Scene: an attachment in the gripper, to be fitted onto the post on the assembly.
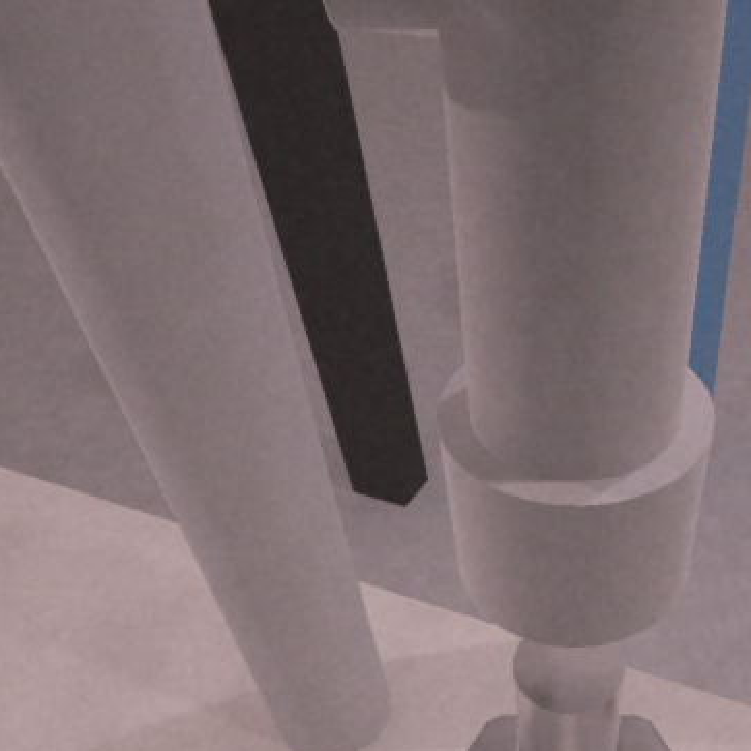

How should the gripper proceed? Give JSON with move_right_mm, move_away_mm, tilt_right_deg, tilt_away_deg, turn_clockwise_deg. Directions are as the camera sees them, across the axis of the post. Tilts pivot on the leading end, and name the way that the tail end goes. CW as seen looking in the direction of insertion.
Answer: {"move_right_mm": -0.3, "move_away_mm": 0.1, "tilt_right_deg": 0, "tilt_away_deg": -4, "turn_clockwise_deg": 0}

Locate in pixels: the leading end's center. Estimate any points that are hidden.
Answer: [573, 561]

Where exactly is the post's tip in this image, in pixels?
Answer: [569, 664]

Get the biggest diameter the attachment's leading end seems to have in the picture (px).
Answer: 226

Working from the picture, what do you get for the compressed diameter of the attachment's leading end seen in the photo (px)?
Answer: 166

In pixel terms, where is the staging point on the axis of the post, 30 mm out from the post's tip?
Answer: [568, 203]

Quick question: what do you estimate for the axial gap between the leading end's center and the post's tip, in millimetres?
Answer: 10.8

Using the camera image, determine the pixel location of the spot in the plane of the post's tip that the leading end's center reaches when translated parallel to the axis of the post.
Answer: [573, 665]

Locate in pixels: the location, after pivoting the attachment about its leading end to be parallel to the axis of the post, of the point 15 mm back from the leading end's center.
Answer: [575, 315]

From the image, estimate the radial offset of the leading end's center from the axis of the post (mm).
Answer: 0.3
